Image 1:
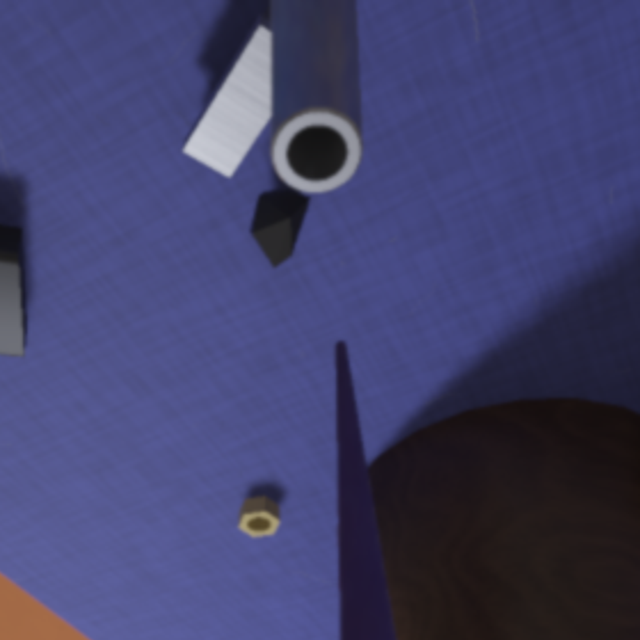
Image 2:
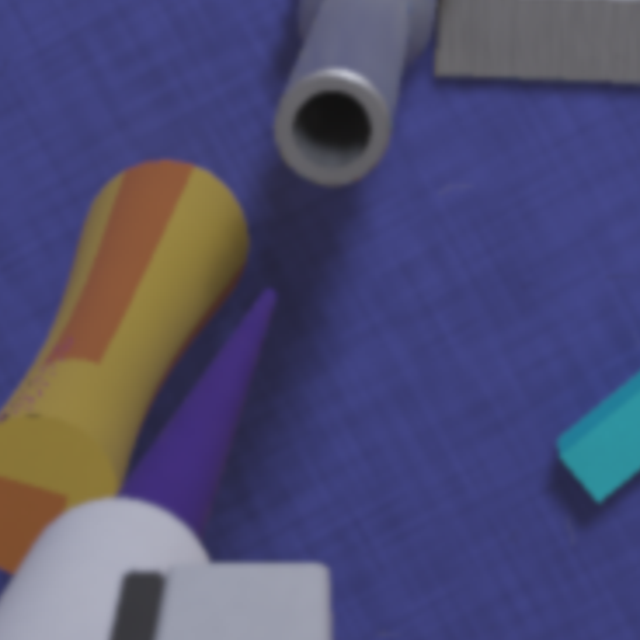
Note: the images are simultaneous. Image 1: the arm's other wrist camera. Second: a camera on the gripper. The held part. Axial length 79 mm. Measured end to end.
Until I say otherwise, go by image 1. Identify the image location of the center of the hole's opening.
(317, 153)

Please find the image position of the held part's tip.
(340, 344)

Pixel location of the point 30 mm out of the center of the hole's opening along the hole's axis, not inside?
(321, 336)

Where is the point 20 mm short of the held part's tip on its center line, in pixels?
(354, 495)

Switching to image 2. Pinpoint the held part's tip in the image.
(268, 297)

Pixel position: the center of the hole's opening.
(332, 129)

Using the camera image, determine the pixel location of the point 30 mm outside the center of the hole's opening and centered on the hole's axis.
(300, 237)

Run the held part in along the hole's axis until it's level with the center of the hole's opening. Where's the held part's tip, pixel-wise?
(312, 160)

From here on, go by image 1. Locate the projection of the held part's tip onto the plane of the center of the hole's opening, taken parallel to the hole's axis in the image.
(334, 129)

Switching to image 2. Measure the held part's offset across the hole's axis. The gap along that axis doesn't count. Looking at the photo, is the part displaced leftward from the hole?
Yes

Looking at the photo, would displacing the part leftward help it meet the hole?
No

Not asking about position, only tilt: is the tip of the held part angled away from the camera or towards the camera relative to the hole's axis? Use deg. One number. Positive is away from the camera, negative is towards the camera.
+1

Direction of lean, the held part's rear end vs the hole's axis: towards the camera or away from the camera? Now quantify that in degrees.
1 degree towards

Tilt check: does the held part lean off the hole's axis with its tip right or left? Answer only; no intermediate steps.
right

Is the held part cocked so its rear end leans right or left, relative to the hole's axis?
left

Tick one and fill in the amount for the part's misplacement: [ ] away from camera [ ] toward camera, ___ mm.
Away from camera, 3.6 mm

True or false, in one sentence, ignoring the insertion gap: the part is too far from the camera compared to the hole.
True, it is too far from the camera.

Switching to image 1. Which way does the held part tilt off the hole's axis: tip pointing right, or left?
left
